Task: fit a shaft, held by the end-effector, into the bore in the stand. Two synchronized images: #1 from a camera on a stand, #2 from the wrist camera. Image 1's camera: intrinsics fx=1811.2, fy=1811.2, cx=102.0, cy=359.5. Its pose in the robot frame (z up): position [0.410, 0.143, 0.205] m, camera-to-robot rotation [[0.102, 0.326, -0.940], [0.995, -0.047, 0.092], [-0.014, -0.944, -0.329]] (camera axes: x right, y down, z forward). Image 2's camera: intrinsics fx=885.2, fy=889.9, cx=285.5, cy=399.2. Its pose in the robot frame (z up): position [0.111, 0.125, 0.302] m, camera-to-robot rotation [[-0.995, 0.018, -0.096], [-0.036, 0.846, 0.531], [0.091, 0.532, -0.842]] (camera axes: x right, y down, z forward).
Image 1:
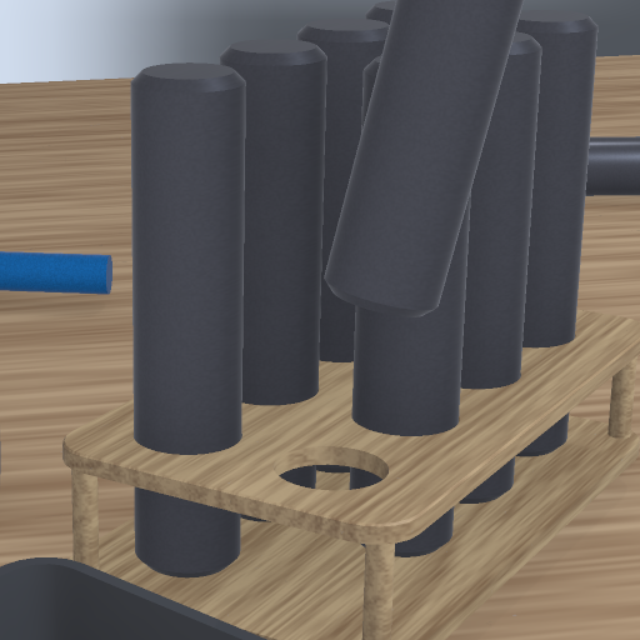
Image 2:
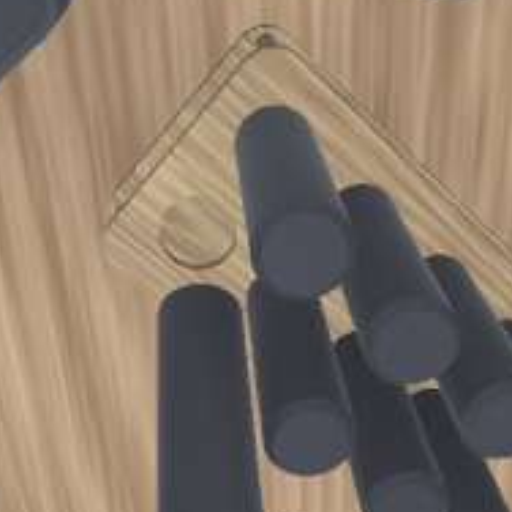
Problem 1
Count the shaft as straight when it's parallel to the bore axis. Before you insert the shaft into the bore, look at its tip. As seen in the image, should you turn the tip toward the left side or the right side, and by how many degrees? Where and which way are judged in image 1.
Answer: The right side, 13 degrees

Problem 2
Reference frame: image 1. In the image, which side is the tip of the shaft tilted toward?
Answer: Left

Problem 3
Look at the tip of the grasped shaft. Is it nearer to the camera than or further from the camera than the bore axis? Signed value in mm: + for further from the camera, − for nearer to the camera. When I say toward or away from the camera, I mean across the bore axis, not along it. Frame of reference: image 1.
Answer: 2

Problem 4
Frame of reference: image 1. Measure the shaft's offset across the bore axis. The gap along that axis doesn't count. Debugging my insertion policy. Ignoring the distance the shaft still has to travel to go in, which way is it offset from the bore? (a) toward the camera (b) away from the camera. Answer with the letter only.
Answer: b

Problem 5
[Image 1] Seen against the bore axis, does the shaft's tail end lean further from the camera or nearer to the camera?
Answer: Further

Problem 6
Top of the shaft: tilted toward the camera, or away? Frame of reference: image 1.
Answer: Away

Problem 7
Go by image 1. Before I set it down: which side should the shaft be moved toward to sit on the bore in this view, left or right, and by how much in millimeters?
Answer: Left, 7 millimeters
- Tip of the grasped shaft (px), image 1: (378, 301)
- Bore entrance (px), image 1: (331, 467)
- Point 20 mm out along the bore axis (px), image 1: (334, 364)
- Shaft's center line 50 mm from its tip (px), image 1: (453, 22)
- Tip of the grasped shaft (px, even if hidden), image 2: (199, 312)
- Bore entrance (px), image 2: (198, 233)
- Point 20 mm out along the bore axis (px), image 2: (198, 264)
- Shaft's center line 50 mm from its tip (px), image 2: (208, 471)
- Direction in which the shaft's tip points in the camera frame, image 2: [-0.10, -0.71, 0.69]
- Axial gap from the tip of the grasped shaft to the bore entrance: 31 mm
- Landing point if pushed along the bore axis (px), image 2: (198, 260)
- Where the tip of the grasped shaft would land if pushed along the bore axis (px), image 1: (372, 465)

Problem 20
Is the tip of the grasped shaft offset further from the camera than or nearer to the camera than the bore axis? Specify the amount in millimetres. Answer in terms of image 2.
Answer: Further, 8 mm

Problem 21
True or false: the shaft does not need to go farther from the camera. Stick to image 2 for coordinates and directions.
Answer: True
